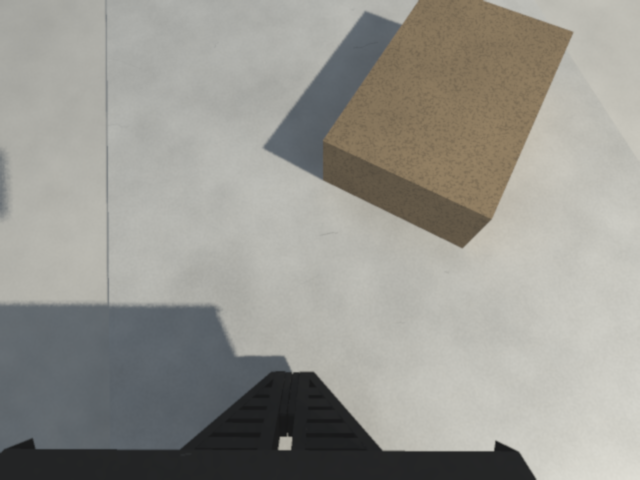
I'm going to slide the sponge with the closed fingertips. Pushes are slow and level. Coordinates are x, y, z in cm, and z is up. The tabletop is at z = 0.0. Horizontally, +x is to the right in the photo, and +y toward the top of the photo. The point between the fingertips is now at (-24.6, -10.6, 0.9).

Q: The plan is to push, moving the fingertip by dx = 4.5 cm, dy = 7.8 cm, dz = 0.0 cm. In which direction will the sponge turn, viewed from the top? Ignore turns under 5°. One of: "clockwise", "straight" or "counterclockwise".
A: straight

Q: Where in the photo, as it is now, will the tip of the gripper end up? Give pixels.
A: (409, 173)

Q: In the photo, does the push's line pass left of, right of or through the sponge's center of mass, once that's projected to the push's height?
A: Through it

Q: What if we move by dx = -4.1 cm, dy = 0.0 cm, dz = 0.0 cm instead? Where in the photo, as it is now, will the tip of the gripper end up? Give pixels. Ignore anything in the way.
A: (168, 381)

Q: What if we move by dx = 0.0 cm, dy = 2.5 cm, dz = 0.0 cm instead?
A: (294, 304)
